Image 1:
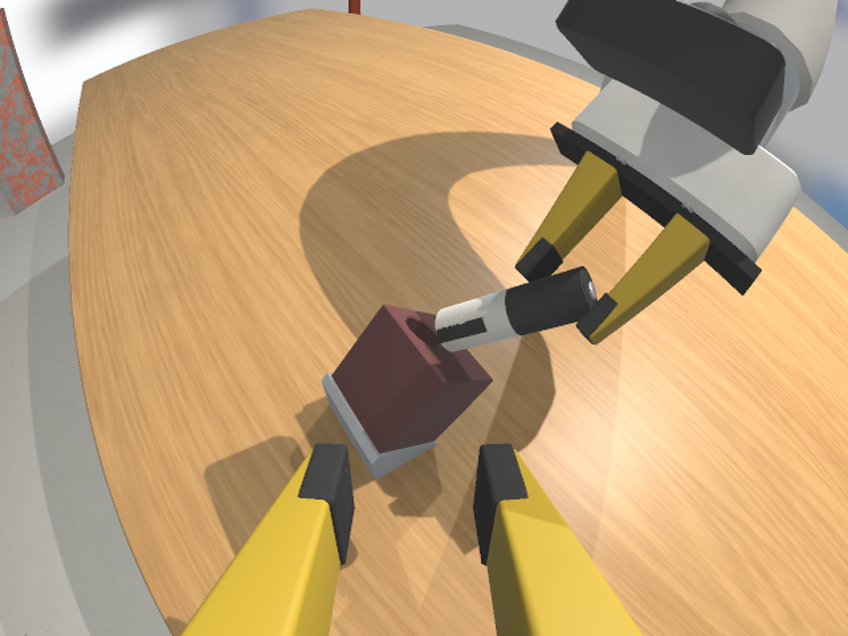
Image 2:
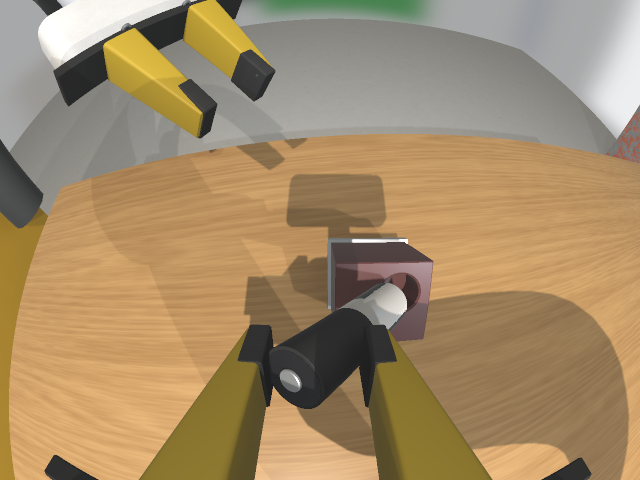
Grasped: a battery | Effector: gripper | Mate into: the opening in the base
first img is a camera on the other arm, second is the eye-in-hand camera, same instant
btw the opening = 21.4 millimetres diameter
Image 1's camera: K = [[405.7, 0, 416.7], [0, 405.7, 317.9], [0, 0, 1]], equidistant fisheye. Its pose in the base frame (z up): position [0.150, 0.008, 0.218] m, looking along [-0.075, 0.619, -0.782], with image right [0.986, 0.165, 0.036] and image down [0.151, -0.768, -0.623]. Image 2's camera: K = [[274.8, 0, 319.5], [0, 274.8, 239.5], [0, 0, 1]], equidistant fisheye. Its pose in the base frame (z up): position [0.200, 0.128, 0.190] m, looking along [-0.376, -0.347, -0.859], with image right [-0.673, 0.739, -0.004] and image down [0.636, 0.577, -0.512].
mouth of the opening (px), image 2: (399, 294)
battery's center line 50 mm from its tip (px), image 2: (330, 350)
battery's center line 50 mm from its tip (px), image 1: (545, 303)
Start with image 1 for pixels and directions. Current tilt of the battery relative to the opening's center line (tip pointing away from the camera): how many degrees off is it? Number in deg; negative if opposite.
21
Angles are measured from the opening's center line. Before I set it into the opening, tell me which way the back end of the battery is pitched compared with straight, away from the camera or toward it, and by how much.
Toward the camera by 21°
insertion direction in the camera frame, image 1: [-0.58, 0.74, 0.35]
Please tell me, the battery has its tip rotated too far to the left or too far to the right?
Too far to the left.
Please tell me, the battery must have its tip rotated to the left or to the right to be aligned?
To the right.
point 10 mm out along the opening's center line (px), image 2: (405, 301)
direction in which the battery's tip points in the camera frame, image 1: [-0.77, 0.23, 0.60]
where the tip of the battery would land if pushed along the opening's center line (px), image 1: (436, 344)
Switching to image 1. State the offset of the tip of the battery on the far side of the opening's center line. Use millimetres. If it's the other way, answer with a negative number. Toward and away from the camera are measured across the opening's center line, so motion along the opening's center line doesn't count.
-4
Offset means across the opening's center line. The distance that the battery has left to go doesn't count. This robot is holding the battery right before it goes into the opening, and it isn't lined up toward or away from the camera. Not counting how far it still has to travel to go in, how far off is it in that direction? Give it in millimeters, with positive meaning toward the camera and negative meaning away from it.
+4 mm
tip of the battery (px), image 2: (386, 303)
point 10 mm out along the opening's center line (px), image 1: (436, 316)
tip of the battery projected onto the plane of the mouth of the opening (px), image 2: (382, 296)
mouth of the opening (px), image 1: (424, 331)
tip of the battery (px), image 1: (448, 330)
